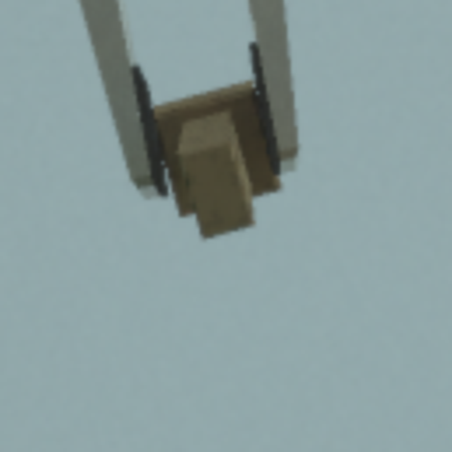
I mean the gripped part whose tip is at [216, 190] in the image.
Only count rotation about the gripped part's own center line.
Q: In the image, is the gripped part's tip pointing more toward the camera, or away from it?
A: Toward
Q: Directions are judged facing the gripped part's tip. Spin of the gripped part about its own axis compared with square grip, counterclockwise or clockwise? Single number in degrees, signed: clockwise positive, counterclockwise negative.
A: -5
